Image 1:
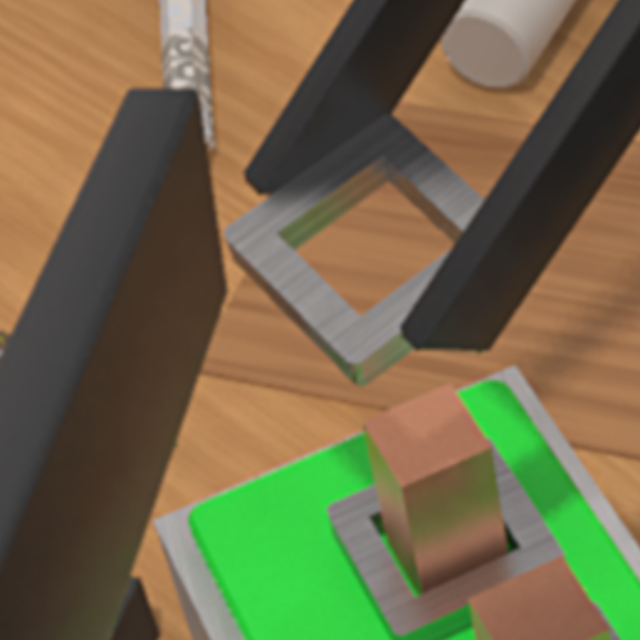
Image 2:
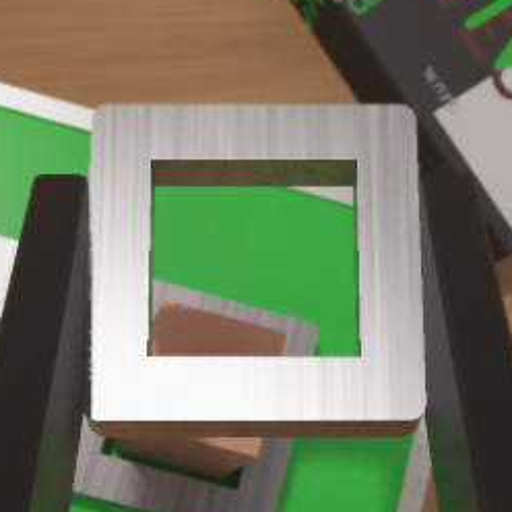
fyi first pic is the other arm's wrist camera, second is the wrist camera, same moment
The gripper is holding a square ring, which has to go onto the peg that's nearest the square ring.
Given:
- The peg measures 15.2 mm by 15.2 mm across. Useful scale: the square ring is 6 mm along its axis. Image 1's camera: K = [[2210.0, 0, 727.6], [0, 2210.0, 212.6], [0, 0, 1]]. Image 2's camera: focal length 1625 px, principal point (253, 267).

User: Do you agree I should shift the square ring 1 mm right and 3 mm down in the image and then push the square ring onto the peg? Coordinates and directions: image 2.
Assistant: Not yet. Tilt the square ring's top 9° right and 8° down in the image, pivoting on its lower end. Twist it 13° clockwise, as seen from its top. Then make that move, and push it straight on.
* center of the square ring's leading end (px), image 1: (378, 259)
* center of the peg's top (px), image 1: (426, 434)
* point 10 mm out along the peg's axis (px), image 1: (418, 391)
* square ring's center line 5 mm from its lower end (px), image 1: (373, 240)
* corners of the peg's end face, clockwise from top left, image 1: (361, 421), (450, 383), (492, 447), (401, 487)
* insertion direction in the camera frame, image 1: [0.02, 0.71, 0.70]
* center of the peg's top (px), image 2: (210, 377)
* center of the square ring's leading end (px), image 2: (253, 280)
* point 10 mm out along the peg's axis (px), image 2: (222, 365)
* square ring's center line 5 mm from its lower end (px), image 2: (253, 262)
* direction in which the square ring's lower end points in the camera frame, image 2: [0.00, 0.33, 0.94]
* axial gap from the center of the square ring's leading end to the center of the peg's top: 42 mm
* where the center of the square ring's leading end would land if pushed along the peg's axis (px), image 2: (199, 349)
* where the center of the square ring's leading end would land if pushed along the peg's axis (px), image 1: (414, 450)
